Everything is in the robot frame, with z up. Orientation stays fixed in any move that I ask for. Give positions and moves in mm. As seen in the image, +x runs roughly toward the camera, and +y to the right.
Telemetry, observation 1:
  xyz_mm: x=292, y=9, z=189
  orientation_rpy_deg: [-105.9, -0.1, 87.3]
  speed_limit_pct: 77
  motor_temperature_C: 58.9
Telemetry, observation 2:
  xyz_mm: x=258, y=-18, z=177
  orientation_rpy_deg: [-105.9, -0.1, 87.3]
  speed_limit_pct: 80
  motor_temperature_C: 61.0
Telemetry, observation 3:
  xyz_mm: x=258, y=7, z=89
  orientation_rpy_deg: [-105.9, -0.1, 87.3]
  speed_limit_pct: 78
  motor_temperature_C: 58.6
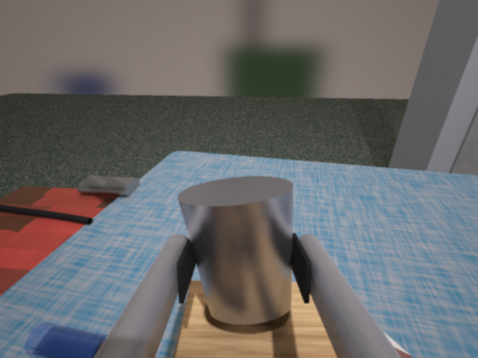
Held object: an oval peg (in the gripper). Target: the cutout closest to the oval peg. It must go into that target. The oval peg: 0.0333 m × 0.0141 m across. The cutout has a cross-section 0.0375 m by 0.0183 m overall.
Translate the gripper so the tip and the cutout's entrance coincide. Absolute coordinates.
x=253, y=6, z=80
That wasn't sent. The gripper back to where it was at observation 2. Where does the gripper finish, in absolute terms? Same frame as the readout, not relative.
x=258, y=-18, z=177
